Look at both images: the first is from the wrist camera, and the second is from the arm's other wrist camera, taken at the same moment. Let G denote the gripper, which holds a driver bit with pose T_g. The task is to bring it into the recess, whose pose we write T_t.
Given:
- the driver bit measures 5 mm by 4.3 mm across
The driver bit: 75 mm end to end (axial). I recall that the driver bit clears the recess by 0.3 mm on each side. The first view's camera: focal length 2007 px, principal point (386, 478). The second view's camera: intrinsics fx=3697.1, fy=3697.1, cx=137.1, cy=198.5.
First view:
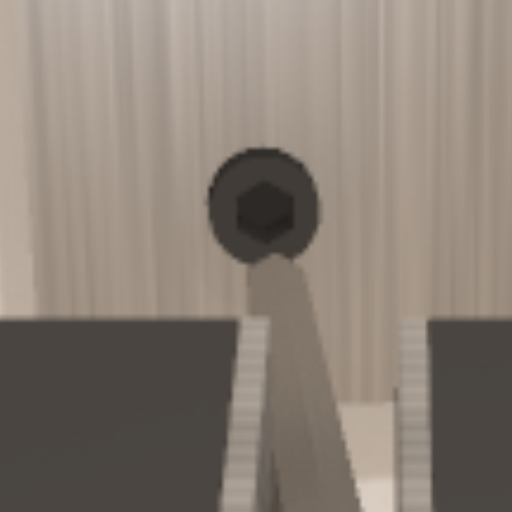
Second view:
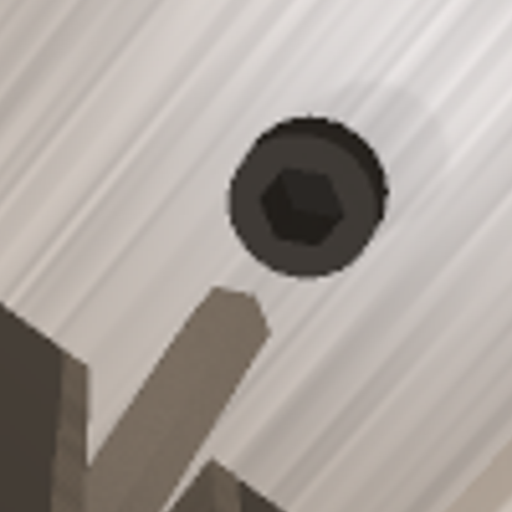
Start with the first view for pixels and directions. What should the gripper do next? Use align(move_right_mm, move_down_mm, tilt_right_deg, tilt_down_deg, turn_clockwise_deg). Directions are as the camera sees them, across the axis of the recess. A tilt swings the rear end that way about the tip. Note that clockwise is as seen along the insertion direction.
align(0.2, -0.2, 0, 0, 0)
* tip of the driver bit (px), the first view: (275, 283)
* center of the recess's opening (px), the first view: (264, 212)
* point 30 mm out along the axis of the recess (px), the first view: (284, 310)
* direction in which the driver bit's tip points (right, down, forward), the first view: [-0.10, -0.36, 0.93]
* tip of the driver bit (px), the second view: (231, 322)
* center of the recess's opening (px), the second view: (301, 207)
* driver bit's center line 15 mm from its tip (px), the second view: (170, 416)
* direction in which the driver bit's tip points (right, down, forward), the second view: [0.25, -0.32, 0.92]
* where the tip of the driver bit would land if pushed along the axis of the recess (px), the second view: (306, 206)
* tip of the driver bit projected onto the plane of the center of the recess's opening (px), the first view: (262, 215)
